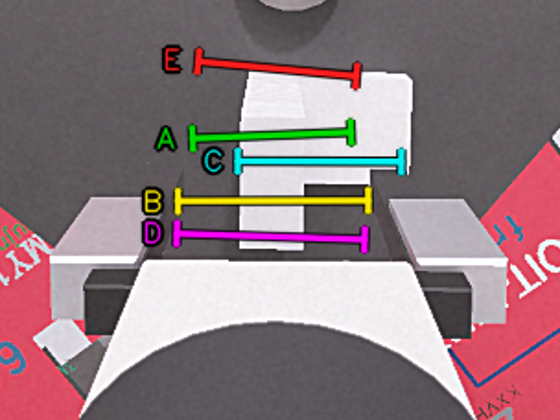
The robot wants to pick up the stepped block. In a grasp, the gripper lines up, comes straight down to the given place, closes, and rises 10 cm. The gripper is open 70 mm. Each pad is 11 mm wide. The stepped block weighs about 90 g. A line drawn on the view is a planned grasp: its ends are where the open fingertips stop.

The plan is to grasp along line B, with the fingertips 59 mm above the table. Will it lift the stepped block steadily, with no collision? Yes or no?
No
